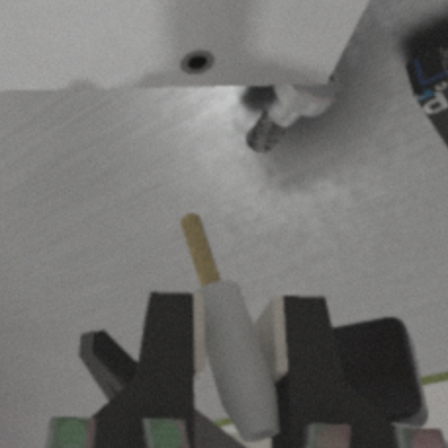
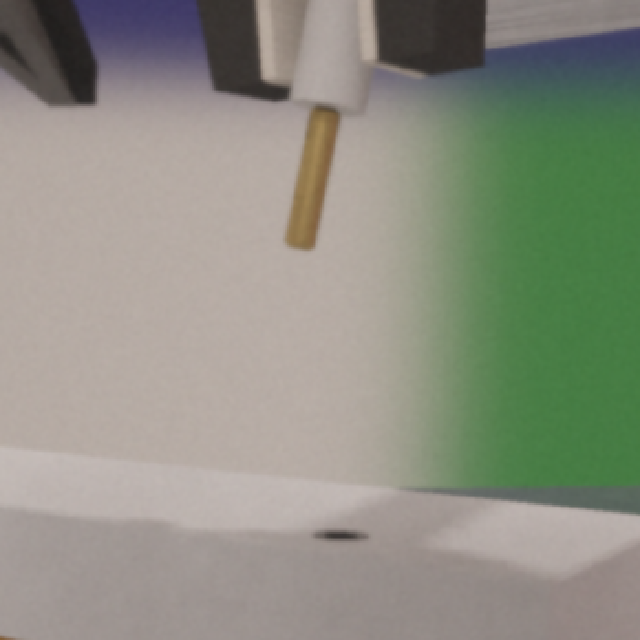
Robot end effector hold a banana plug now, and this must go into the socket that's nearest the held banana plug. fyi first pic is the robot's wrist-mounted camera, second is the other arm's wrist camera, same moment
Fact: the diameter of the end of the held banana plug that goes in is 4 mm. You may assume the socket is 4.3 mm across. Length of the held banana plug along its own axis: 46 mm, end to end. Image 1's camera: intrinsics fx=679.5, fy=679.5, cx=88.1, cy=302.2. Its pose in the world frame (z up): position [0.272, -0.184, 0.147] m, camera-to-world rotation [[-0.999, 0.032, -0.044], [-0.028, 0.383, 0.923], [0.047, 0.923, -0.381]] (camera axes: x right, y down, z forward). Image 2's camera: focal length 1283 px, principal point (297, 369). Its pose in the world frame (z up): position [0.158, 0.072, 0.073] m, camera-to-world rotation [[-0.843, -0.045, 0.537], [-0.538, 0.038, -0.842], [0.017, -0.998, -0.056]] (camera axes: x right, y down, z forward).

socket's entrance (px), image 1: (197, 62)
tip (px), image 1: (189, 217)
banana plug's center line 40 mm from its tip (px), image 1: (250, 402)
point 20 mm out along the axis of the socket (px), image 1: (207, 138)
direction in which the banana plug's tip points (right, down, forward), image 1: [-0.20, -0.87, 0.46]
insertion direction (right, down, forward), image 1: [-0.05, -0.92, 0.38]
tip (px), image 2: (298, 249)
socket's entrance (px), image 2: (340, 536)
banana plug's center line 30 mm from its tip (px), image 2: (345, 13)
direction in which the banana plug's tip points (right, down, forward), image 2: [-0.20, 0.98, 0.06]
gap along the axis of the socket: 37 mm
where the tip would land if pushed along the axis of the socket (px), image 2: (293, 535)
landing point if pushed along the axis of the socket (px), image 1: (172, 73)
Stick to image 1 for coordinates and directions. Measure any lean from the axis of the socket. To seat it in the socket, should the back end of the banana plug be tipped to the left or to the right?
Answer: left
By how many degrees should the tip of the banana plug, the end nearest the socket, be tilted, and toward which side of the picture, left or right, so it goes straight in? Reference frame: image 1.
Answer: 10° to the right
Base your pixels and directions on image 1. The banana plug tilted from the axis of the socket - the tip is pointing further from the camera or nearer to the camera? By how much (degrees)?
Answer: further, 3 degrees
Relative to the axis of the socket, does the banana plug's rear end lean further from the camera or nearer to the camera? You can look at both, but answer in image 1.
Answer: nearer
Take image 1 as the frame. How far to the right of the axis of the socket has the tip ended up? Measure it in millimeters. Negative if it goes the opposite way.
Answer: -6
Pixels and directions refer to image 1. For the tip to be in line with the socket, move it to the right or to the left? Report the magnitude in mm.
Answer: right, 6 mm
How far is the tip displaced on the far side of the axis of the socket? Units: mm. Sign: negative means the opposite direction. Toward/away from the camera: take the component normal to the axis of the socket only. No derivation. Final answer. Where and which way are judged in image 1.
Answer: 2
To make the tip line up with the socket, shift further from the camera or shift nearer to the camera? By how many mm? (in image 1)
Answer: nearer, 2 mm
